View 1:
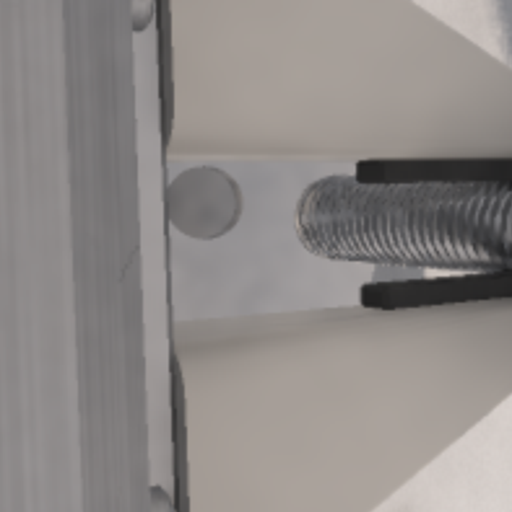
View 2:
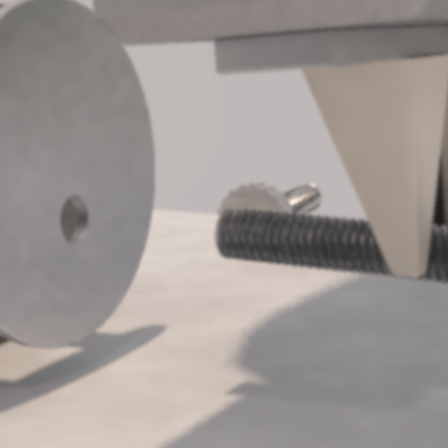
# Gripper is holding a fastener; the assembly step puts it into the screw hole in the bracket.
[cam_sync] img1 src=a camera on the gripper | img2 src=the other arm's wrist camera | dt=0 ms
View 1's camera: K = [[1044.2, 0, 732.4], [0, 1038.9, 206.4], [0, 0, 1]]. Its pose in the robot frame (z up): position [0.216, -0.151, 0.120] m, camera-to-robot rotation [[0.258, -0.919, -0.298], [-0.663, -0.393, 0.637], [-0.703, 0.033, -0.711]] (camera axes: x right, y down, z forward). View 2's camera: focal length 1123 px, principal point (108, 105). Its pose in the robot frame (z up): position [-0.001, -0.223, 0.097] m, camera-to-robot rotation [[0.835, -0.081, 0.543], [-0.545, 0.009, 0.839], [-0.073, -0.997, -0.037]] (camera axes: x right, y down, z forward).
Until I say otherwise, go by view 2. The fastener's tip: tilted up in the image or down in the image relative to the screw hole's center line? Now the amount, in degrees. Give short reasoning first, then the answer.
Tip at (226, 232)
30 mm back along its center line: (351, 245)
If it were straight, that would be at (351, 235)
The difference has a component of 9.6 px down in the image
At about 4.72 px/mm, that's 9.6 / 4.72 = 2.0 mm
Its tail end leans asin(2.0 / 30) = 4° that way, so its tip points up in the image
Final answer: up, 4 deg
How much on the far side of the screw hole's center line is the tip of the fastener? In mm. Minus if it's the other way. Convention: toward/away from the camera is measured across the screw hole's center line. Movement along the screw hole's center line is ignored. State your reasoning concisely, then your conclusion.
View 2: tip at (226, 232), screw hole at (74, 219)
View 1: tip at (333, 217), screw hole at (205, 202)
Let g be the gap along the axis, d the offset away from view 2's camera, and s the offset downward in view 2
s ≈ 2.3 mm
In view 2 it looks 34.5 mm out along the axis: 0.81 g + 0.58 d = 34.5
In view 1 it looks 2.3 mm across the axis (down is positive): -0.99 d + 0.16 s = 2.3
Solving: g = 44.0 mm, d = -2.0 mm
Final answer: -2.0
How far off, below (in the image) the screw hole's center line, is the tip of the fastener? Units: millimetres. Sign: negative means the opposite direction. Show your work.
Tip at (226, 232), screw hole at (74, 219)
Gap along the axis ≈ 43.8 mm
Pushed straight in, it lands at (69, 228)
Its miss has a component of 9.1 px down in the image
Scale that way ≈ 4.01 px/mm
Offset = 9.1 / 4.01 = 2.3 mm
Final answer: +2.3
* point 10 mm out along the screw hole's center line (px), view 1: (227, 202)
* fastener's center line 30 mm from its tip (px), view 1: (461, 222)
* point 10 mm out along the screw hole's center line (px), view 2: (107, 220)
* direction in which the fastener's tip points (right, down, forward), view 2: [-0.82, -0.03, 0.57]
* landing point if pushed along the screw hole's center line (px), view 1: (217, 216)
